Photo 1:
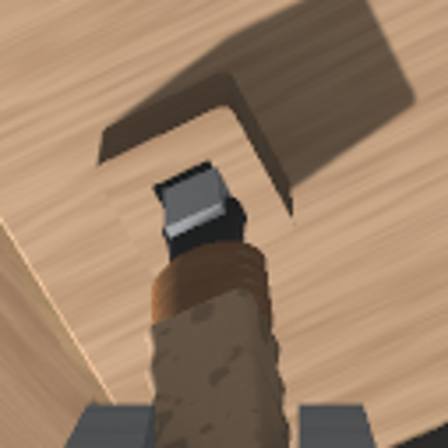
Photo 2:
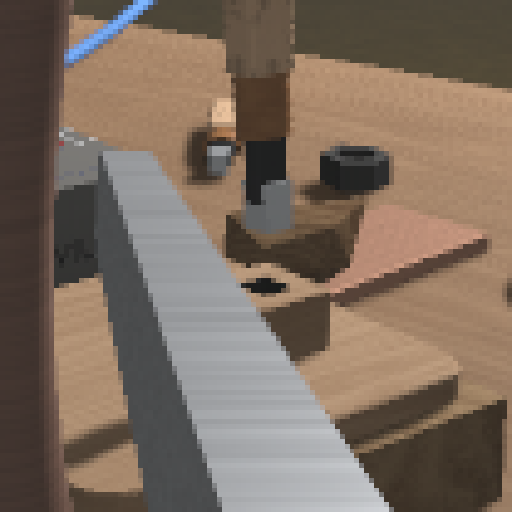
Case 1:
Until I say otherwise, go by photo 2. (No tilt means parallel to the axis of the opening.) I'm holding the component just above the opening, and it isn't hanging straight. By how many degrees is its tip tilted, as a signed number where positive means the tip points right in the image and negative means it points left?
3°

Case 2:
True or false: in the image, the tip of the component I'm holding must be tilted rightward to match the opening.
False

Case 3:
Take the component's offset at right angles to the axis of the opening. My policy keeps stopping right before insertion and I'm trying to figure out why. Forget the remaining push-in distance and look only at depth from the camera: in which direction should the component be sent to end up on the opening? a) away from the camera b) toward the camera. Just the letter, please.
a

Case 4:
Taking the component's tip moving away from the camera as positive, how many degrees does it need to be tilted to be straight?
3°

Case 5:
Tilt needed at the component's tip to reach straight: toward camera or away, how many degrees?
Away, 3°

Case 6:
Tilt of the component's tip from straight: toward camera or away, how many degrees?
Toward, 3°
